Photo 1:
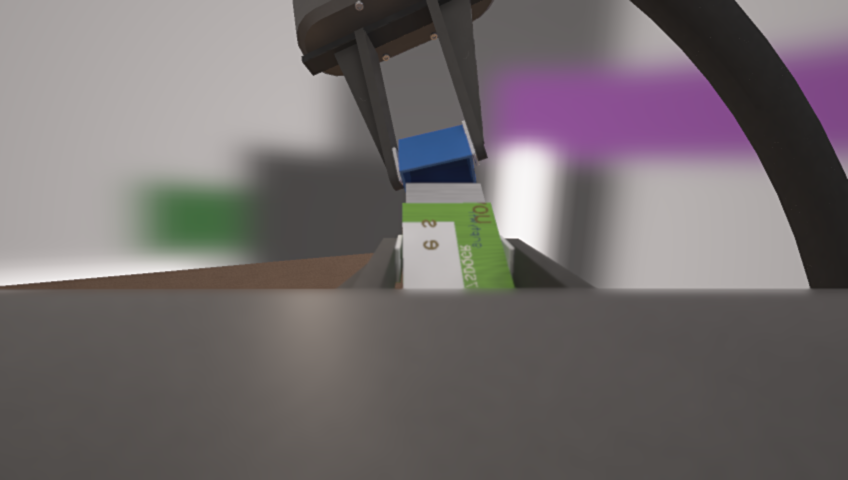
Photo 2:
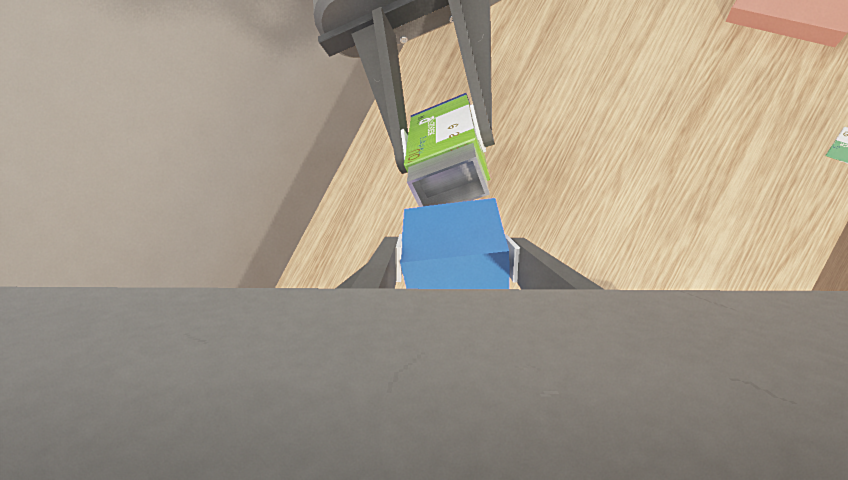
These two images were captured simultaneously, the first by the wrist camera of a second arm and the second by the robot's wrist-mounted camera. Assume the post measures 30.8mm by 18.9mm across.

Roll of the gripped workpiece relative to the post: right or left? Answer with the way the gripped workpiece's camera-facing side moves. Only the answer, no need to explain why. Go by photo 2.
right
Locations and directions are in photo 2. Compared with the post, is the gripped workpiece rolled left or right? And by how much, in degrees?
14 degrees right
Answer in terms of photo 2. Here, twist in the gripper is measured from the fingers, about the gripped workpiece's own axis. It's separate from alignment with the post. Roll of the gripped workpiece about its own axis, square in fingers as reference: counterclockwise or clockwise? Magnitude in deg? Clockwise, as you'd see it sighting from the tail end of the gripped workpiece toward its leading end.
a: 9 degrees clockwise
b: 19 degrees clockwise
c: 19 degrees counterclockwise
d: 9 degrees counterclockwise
d
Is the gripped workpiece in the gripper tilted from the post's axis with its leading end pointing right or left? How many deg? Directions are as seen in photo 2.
1 degree left
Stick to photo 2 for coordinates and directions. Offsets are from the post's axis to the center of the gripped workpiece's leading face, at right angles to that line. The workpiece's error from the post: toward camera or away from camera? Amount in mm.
Away from camera, 5 mm.
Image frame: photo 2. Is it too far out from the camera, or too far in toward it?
Too far out from the camera, 5 mm.
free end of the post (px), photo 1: (441, 201)
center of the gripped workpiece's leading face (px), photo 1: (439, 182)
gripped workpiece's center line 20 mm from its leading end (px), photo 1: (436, 161)
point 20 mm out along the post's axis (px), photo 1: (438, 174)
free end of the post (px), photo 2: (448, 188)
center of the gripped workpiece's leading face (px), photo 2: (452, 226)
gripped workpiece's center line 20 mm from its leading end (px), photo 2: (455, 260)
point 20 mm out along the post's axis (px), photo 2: (450, 213)
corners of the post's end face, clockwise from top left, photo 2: (406, 182), (476, 156), (489, 194), (423, 216)
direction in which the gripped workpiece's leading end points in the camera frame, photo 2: [0.00, -0.62, 0.78]
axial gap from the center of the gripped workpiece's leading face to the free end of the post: 21 mm
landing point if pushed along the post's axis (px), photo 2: (450, 199)
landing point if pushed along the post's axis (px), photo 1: (443, 211)
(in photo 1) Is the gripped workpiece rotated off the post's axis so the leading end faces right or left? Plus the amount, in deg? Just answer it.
1 degree right
